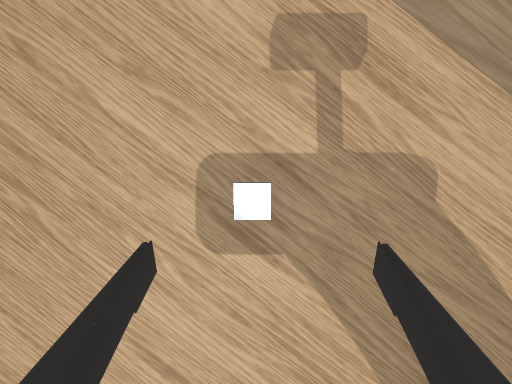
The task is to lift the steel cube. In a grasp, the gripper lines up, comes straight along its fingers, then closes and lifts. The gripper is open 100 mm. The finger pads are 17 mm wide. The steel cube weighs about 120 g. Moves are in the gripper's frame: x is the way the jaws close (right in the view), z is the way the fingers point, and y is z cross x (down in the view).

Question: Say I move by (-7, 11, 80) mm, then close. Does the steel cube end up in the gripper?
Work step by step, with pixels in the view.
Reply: Open fingertips: (183, 202) and (324, 203)
Their height above the table: 15 mm
Way in: clear.
The fingers overlap it by 13 mm from their tips.
Width at the pads: 24 mm
Once gripped, the pads press on it head-on.
Weight: about 120 g
Center of mass: (252, 200)
The pads can hold that.
Answer: Yes

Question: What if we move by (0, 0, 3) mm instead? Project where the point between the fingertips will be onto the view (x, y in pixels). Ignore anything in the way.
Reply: (263, 252)

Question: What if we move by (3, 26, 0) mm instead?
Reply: (269, 301)

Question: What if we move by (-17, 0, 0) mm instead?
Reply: (227, 256)

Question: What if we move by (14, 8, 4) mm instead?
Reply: (292, 266)
